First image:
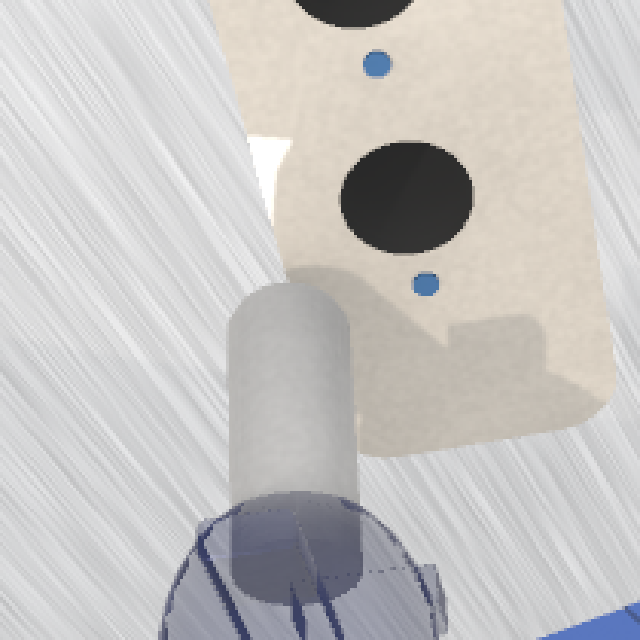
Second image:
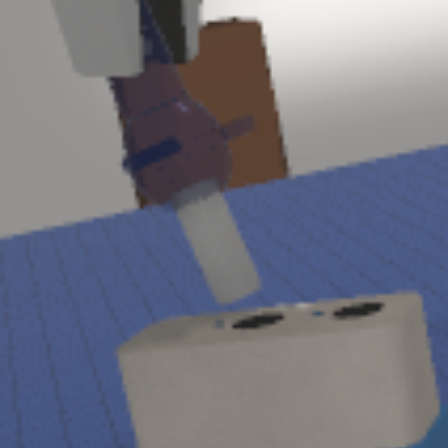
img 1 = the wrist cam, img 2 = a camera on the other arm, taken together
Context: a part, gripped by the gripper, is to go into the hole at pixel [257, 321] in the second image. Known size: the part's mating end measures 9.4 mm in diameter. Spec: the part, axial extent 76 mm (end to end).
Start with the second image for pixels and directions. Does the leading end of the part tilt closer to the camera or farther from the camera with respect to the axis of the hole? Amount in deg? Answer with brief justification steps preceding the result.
If it were straight, the part would be seen about 78° from end-on
It's seen about 86° from end-on
Its rear end leans 86 - 78 = 8° farther from the camera, so its leading end points closer to the camera
Final answer: closer, 8°
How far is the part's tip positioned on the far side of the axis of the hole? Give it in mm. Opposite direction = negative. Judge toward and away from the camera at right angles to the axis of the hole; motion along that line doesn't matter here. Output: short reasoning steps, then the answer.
The second image: leading end at (240, 296), hole at (257, 321)
The first image: leading end at (288, 316), hole at (407, 199)
Let g be the gap along the axis, d the offset away from the second image's camera, and s the offset to the right in the second image
s ≈ -2.2 mm
In the second image it looks 5.3 mm out along the axis: 0.97 g + 0.23 d = 5.3
In the first image it looks -9.8 mm across the axis (right is positive): -0.88 d - 0.48 s = -9.8
Solving: g = 2.5 mm, d = 12.3 mm
Final answer: 12.3
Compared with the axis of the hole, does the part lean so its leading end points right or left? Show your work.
Leading end at (240, 296)
30 mm back along its center line: (175, 150)
If it were straight, that would be at (209, 140)
The difference has a component of 35.2 px left
At about 5.35 px/mm, that's 35.2 / 5.35 = 6.6 mm
Its rear end leans asin(6.6 / 30) = 13° that way, so its leading end points right
Final answer: right
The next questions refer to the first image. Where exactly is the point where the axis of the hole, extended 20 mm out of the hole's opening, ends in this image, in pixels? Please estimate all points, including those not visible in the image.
(420, 370)
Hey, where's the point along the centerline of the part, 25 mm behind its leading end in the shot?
(297, 599)
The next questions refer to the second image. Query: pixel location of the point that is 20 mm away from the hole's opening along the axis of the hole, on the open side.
(236, 215)
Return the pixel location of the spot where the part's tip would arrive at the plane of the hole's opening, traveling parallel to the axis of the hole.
(243, 309)
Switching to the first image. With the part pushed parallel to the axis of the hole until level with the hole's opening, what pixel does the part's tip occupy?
(287, 295)
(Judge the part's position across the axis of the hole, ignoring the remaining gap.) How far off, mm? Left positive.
9.3 mm
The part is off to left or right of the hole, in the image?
Left
